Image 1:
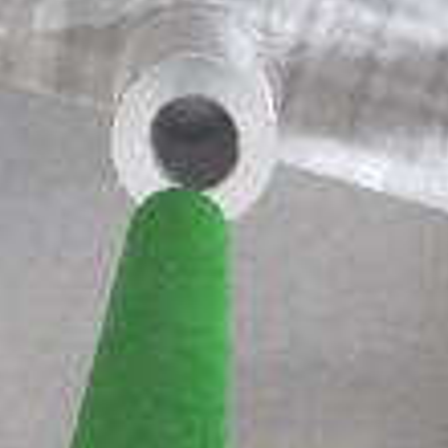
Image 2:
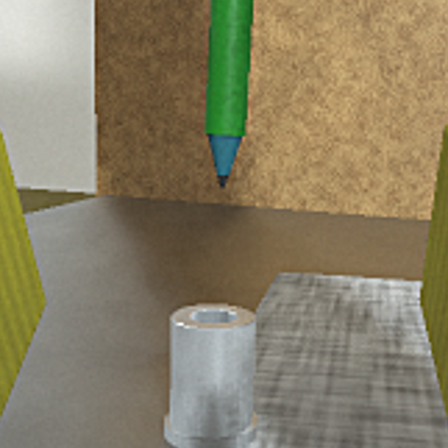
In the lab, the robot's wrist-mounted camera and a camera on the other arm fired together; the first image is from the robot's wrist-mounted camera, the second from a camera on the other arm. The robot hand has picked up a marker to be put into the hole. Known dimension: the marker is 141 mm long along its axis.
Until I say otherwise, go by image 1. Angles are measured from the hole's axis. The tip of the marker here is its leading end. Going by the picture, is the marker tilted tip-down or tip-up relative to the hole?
tip-down
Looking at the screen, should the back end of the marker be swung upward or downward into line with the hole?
downward
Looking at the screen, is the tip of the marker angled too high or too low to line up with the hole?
Too low
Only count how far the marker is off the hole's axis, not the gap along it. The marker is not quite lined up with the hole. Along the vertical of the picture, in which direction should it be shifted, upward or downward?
Downward
